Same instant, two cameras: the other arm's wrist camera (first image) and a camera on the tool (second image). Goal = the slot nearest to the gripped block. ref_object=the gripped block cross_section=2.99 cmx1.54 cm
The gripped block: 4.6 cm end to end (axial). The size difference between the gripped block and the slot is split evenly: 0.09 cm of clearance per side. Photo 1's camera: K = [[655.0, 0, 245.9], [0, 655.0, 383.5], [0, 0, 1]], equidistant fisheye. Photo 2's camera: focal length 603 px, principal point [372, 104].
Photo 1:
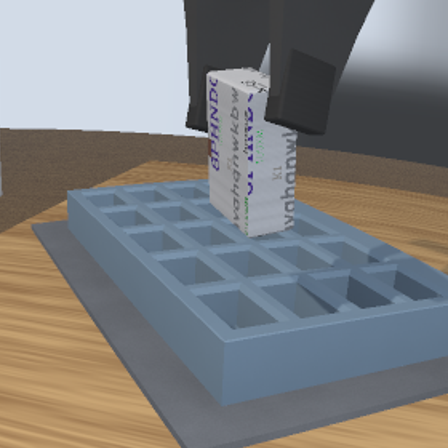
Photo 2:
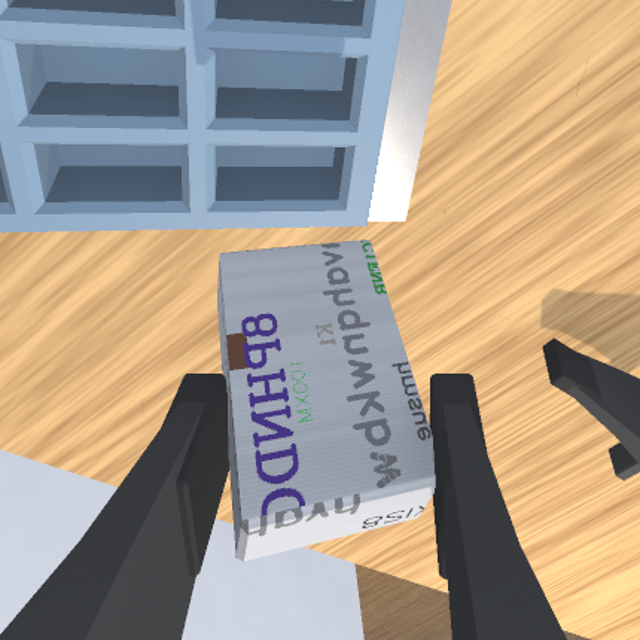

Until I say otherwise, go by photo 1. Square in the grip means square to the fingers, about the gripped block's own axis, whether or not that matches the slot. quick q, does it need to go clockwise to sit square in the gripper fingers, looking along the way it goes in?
no

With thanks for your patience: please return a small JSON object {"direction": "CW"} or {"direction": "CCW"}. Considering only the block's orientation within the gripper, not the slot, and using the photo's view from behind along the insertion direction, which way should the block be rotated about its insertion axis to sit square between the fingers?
{"direction": "CCW"}

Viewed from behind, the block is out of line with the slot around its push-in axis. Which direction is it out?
Clockwise

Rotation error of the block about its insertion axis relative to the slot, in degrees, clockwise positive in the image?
+1.7

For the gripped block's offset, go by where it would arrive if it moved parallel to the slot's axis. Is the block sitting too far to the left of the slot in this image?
No

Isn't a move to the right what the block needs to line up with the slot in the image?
No

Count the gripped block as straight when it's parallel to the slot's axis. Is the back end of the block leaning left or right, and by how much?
Left, 3.4°

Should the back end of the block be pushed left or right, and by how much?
Right, 3.4°

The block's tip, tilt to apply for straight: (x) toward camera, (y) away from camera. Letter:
x

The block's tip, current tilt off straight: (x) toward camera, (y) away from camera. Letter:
y

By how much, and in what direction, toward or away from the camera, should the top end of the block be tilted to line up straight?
9.1° away from the camera
